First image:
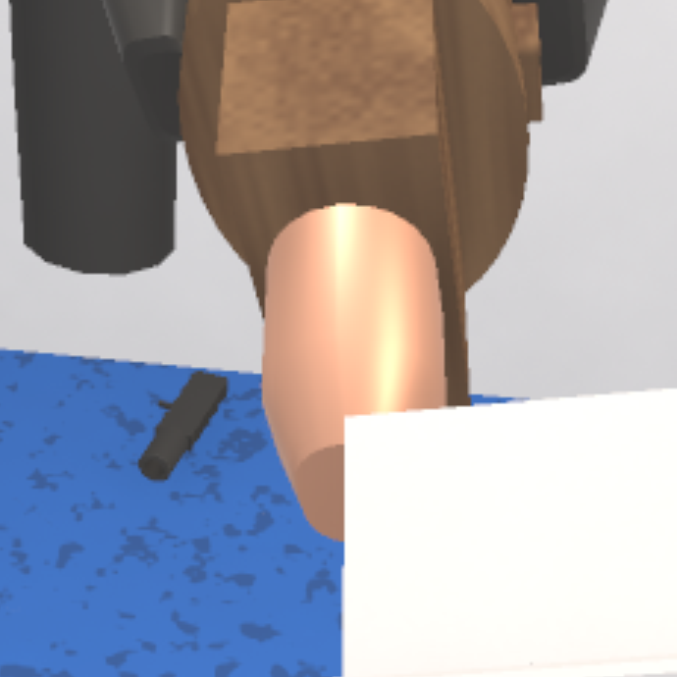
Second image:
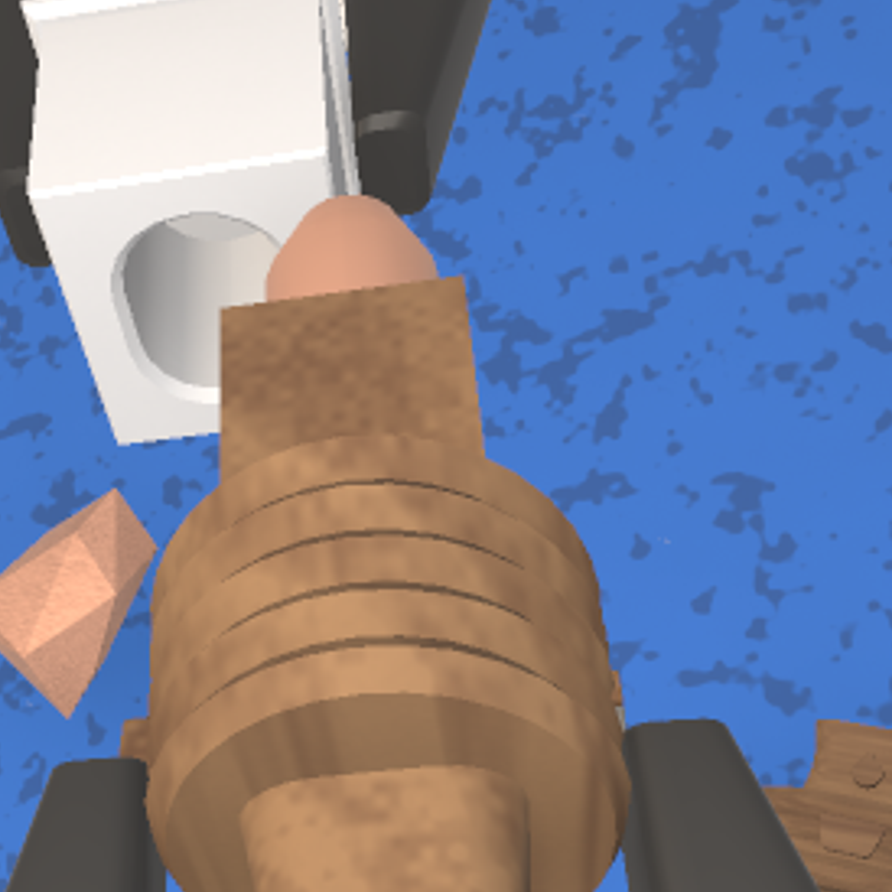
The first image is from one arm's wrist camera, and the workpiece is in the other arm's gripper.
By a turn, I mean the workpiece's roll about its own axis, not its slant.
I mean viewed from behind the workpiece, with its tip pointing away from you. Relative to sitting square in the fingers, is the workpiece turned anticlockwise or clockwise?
Anticlockwise

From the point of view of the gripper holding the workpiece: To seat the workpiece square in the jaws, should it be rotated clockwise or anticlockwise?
Clockwise

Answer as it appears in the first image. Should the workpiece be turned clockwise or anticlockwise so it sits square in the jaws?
Anticlockwise
